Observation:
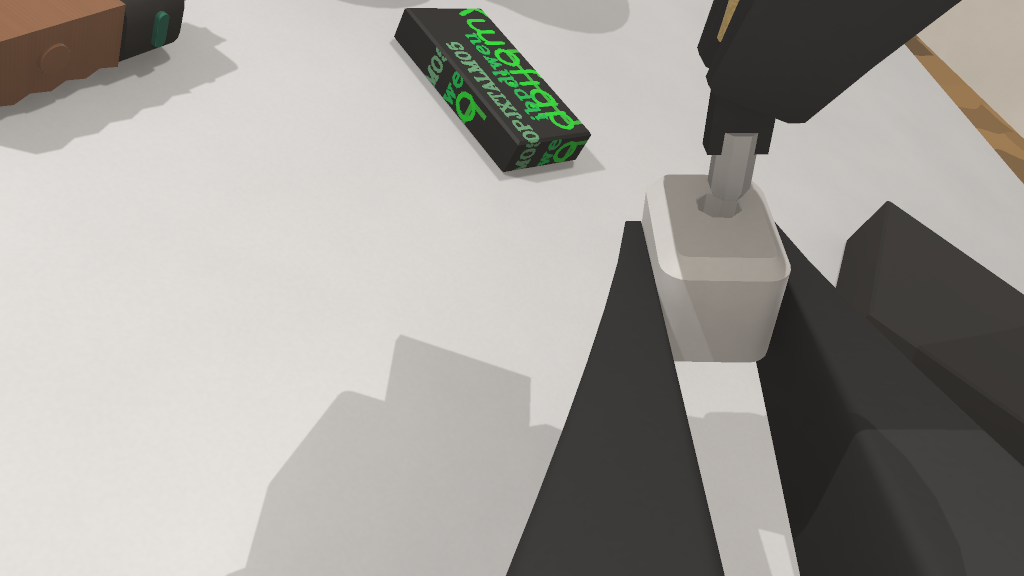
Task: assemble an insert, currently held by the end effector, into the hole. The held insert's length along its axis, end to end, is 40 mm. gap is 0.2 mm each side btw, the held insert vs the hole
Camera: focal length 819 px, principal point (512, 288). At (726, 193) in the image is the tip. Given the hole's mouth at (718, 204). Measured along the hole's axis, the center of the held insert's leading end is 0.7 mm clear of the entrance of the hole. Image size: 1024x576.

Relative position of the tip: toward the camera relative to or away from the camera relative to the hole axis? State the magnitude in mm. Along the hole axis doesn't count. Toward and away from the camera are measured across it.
2.0 mm away
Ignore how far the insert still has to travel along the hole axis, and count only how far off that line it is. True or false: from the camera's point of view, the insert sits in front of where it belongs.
False
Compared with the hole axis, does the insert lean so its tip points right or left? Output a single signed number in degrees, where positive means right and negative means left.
1
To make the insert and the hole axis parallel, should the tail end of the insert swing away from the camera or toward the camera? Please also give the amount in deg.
4° toward
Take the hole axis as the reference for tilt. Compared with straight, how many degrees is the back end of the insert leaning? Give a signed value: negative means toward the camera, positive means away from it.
+4°
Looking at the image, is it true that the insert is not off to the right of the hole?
No
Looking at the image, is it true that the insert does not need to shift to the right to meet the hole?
Yes
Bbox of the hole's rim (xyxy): [697, 193, 740, 217]
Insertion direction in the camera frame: [0.00, 0.75, 0.66]
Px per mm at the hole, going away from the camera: 4.3
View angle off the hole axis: 56°
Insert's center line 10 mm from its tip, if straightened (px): (741, 126)
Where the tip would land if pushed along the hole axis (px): (726, 197)
